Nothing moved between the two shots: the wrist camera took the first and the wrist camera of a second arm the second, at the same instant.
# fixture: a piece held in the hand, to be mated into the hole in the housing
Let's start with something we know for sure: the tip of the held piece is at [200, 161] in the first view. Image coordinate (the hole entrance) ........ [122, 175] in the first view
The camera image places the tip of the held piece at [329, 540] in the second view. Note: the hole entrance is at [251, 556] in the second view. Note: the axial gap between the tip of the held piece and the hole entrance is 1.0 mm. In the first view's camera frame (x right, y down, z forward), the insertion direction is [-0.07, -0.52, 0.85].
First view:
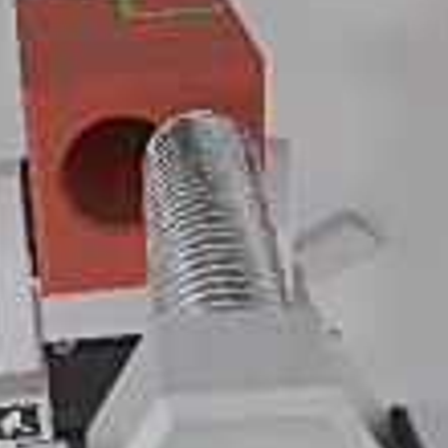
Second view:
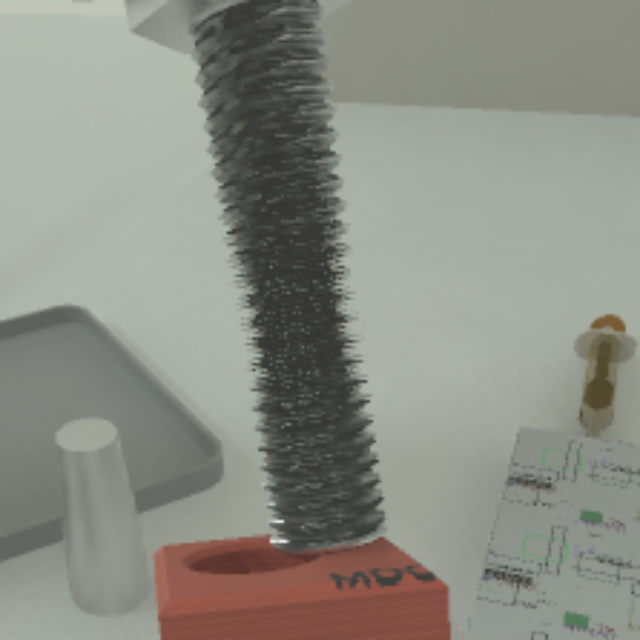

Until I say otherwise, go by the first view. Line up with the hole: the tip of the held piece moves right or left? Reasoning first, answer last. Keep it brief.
Tip at [200, 161], hole at [122, 175]
Gap along the axis ≈ 1.0 mm
Pushed straight in, it lands at [199, 159]
Its miss has a component of 78.1 px right
Scale that way ≈ 5.78 px/mm
Offset = 78.1 / 5.78 = 13.5 mm
=> left

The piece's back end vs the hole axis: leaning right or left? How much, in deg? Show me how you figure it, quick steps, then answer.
Tip at [200, 161]
50 mm back along its center line: [220, 303]
If it were straight, that would be at [252, 298]
The difference has a component of 32.1 px left
At about 7.23 px/mm, that's 32.1 / 7.23 = 4.4 mm
Its back end leans asin(4.4 / 50) = 5° that way, so its tip points right
=> 5° left
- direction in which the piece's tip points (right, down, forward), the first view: [0.02, -0.53, 0.85]
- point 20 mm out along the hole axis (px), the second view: [242, 435]
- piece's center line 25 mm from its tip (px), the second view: [307, 390]
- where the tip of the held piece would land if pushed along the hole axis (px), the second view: [329, 545]

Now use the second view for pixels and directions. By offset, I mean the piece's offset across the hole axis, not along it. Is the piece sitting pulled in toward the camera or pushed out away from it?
Pushed out away from the camera, 3.7 mm.

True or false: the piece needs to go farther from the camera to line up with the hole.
False
